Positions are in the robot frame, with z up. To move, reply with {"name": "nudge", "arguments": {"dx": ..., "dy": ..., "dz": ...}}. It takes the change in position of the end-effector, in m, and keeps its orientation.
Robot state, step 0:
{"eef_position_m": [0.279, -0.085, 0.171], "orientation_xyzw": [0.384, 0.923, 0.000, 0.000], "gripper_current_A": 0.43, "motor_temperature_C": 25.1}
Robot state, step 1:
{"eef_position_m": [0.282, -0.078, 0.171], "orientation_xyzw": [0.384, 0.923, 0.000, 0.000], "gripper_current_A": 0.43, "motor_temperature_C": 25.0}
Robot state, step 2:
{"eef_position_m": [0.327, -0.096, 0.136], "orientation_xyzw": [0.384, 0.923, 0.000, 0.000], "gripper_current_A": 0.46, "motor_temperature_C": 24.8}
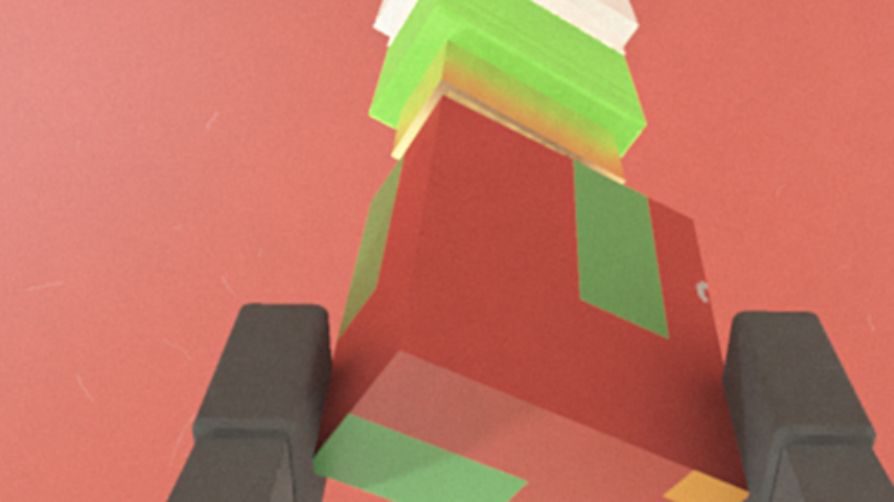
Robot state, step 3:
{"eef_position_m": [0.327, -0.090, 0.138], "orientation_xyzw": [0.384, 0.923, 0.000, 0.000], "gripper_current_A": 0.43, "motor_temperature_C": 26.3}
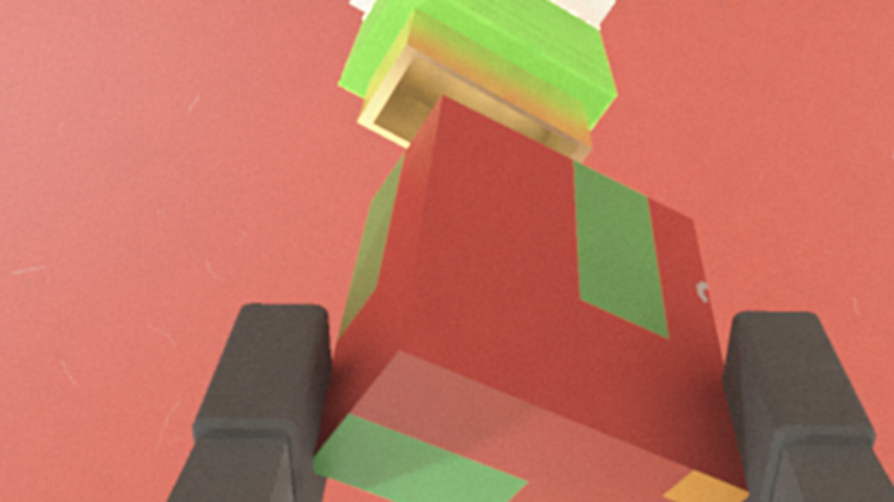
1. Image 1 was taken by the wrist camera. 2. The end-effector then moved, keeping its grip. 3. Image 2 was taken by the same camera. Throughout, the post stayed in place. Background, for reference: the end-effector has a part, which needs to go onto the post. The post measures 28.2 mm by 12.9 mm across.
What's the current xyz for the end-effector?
[0.327, -0.090, 0.138]
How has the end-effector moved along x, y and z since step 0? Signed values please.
[0.048, -0.005, -0.033]
